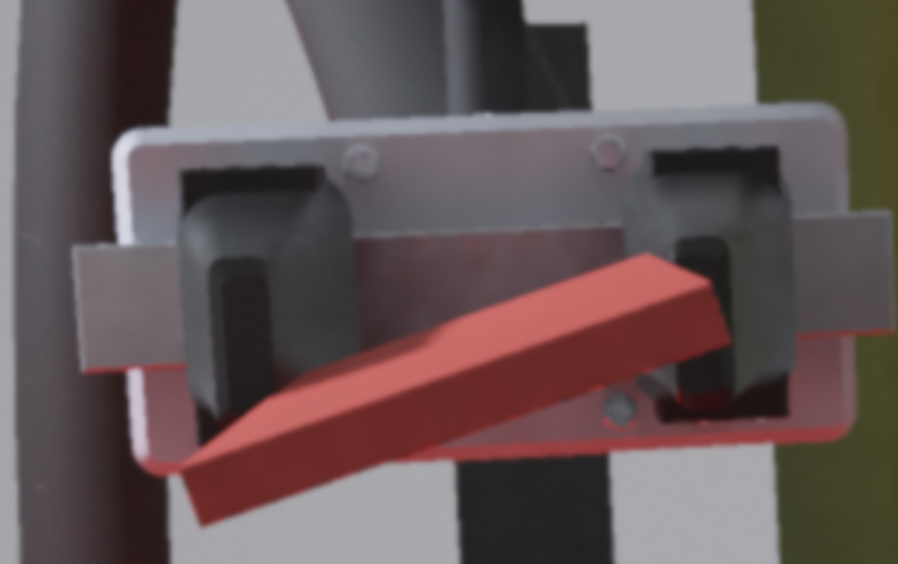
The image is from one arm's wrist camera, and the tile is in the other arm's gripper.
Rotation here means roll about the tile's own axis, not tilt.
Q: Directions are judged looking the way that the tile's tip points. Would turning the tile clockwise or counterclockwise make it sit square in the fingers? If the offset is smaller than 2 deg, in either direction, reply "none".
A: Counterclockwise

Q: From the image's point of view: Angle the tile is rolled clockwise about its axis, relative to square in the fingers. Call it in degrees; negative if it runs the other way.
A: -17

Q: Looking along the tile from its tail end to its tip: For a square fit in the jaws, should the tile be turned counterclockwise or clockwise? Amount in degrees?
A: Counterclockwise, 17 deg
